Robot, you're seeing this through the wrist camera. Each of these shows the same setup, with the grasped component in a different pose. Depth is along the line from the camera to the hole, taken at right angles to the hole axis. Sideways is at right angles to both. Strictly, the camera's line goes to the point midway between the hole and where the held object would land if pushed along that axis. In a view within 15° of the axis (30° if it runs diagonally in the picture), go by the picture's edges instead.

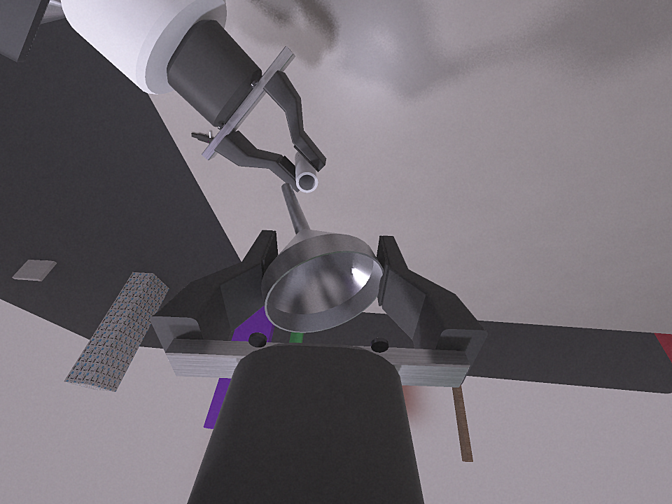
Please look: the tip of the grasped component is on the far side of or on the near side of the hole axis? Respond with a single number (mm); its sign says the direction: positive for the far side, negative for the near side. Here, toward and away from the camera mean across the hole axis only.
-0.2
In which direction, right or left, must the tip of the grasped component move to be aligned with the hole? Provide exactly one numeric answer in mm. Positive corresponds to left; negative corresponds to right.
-13.5
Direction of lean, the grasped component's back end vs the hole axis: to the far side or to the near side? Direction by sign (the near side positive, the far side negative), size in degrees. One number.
-6
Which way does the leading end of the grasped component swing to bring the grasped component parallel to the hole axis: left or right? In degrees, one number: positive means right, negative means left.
11
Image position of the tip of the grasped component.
(286, 187)
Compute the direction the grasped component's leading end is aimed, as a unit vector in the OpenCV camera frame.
[-0.31, -0.67, 0.67]
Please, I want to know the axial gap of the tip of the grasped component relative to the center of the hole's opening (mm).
7.2

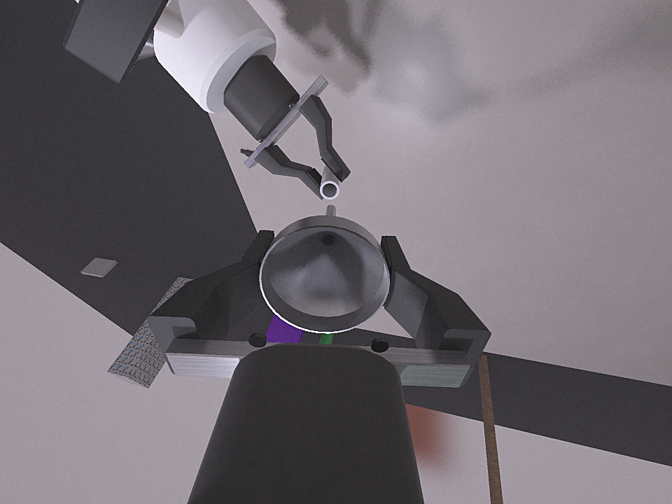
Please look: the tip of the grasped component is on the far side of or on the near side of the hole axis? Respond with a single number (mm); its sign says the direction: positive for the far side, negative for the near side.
4.4
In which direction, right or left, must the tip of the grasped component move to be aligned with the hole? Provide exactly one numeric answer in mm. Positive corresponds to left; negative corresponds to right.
2.1
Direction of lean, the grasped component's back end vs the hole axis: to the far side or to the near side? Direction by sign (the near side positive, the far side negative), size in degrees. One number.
5
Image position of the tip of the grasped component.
(331, 209)
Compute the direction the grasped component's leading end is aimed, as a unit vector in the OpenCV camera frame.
[0.01, -0.48, 0.88]
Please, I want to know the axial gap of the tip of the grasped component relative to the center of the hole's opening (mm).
23.1

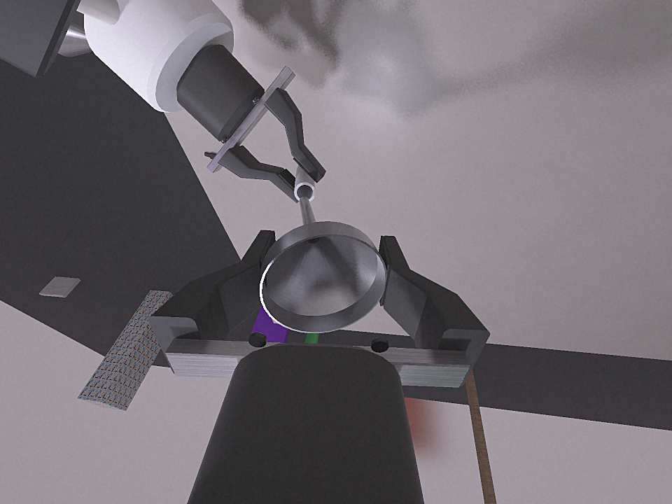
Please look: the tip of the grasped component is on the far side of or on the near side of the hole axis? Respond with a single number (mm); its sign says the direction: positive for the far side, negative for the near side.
3.7
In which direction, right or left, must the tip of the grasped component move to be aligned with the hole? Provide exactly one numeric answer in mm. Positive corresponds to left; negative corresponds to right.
-0.4
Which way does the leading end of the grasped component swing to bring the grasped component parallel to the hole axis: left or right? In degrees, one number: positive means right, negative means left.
6
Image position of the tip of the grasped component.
(304, 201)
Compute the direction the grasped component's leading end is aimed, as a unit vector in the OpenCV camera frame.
[-0.19, -0.55, 0.81]
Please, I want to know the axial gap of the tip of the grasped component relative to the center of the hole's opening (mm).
6.2

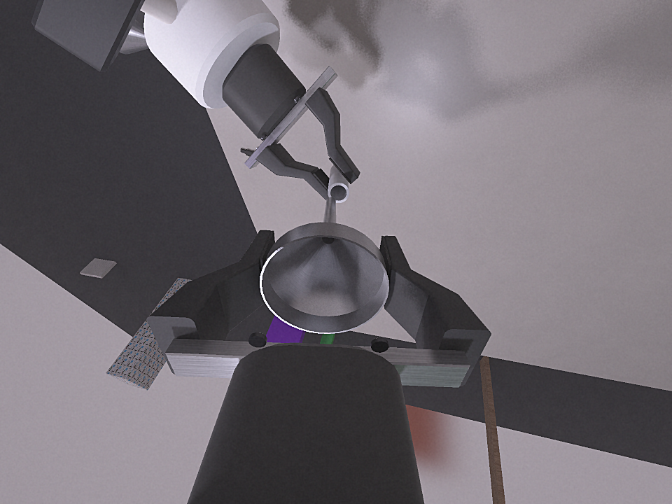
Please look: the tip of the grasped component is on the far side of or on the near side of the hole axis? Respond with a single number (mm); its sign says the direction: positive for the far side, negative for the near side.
4.5
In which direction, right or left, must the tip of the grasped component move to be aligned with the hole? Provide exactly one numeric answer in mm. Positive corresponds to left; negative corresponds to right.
-4.7
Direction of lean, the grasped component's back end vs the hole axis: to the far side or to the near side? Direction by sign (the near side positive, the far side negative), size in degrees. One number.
0
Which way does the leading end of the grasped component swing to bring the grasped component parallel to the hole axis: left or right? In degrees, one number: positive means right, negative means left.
0
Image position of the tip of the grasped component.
(331, 201)
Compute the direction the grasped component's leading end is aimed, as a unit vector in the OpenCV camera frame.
[0.02, -0.55, 0.83]
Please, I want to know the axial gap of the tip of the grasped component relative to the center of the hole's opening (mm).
4.7

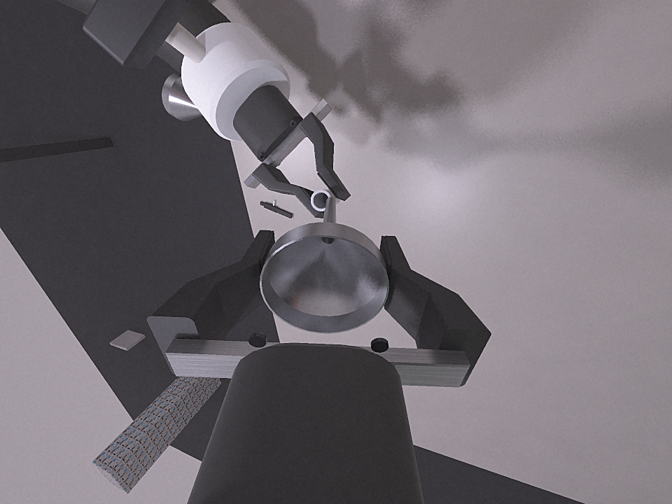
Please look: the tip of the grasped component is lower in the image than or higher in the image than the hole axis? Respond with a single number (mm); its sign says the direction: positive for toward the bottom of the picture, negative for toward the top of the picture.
0.6
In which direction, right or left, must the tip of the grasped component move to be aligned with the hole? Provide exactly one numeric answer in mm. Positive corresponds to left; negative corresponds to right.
7.3
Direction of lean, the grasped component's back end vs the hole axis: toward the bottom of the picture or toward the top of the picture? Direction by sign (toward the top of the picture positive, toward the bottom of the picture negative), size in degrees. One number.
-20
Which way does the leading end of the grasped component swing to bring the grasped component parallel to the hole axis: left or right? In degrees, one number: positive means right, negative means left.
7
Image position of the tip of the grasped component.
(331, 201)
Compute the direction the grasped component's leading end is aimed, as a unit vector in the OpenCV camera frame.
[0.02, -0.55, 0.83]
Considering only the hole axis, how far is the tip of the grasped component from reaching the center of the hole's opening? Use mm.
Can't tell exactly when looking along the axis: about 0 to 15 mm. A side view would help.

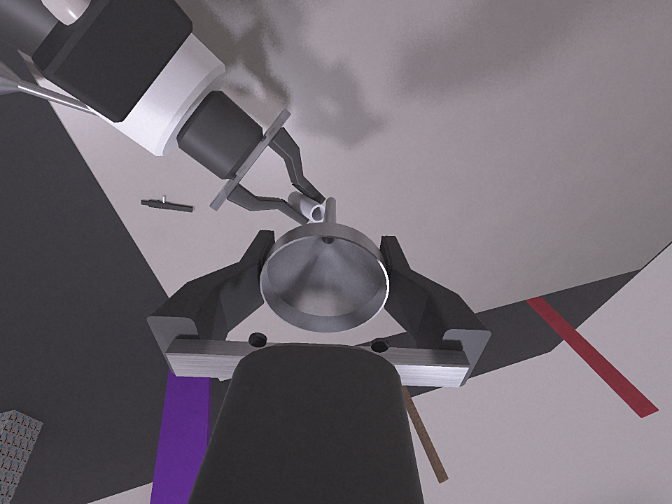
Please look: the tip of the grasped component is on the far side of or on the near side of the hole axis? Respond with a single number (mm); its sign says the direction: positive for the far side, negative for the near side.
-10.2
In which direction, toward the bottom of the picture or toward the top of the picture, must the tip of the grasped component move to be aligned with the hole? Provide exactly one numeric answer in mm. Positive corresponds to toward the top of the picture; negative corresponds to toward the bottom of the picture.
-12.1
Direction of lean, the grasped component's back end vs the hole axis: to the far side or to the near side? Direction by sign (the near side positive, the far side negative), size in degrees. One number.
23
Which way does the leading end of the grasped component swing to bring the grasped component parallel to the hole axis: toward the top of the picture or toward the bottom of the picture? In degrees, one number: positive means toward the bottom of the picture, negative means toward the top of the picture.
23
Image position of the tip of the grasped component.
(331, 201)
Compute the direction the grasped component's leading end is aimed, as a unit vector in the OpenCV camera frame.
[0.02, -0.55, 0.83]
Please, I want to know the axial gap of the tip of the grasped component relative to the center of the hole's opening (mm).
22.6

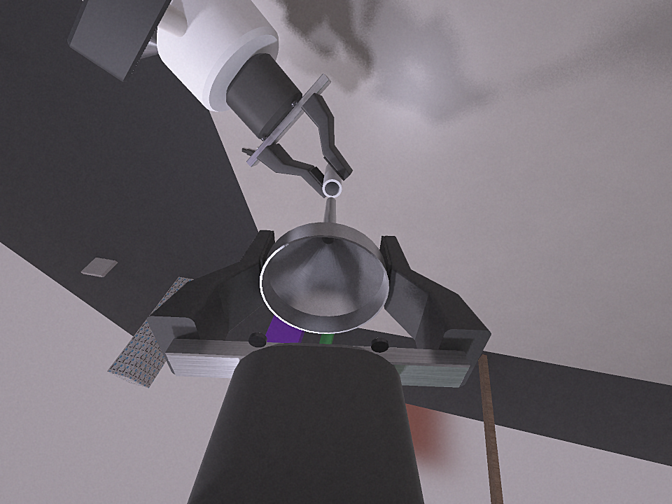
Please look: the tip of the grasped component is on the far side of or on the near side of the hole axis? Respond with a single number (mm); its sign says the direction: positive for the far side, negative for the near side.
0.0
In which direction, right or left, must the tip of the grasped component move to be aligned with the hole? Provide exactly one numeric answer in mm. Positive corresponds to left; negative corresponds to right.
0.0
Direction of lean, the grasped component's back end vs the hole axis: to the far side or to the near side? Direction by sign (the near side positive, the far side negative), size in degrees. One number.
0
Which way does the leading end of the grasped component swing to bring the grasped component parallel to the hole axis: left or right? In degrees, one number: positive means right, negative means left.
0
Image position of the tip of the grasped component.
(331, 201)
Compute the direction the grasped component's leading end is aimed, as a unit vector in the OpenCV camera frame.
[0.02, -0.55, 0.83]
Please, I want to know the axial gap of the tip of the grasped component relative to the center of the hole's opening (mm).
23.9

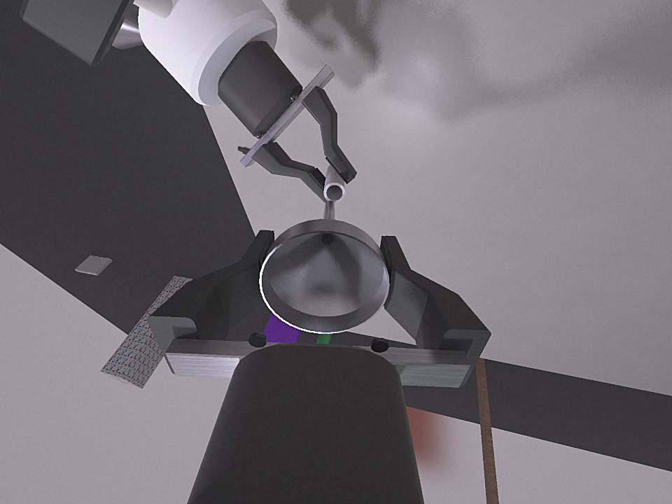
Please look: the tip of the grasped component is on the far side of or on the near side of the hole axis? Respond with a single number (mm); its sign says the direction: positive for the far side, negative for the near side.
7.7
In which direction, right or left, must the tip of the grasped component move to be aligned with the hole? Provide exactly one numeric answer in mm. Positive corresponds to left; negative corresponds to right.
-2.6
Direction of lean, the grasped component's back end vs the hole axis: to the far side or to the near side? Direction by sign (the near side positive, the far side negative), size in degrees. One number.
2
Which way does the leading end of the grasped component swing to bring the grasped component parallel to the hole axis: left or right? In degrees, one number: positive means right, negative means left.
0
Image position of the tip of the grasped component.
(329, 205)
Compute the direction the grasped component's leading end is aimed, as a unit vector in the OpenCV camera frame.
[0.00, -0.52, 0.85]
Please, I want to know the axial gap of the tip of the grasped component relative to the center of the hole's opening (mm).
3.1
